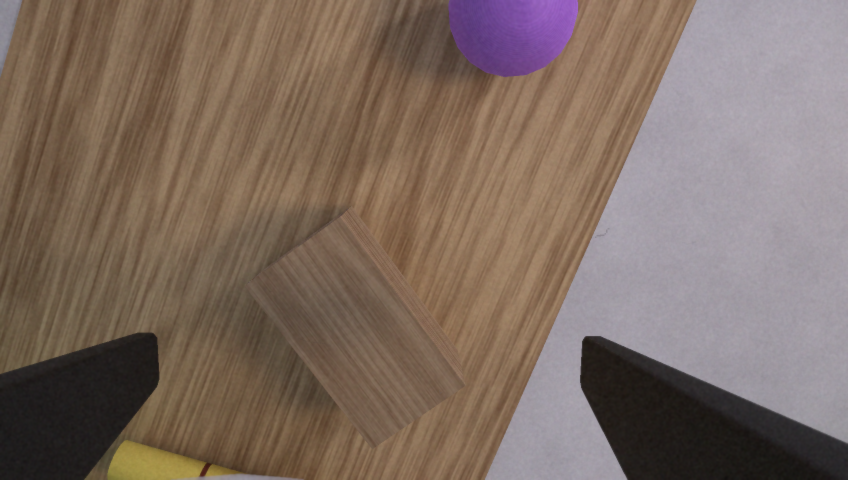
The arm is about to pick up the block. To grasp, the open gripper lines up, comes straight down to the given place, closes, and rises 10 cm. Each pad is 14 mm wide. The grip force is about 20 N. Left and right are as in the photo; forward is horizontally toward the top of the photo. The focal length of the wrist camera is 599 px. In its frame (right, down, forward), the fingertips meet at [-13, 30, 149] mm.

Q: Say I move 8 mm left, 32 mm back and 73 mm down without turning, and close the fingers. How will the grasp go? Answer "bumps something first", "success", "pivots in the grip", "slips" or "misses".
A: success

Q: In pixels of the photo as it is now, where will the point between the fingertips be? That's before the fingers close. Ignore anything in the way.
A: [365, 372]
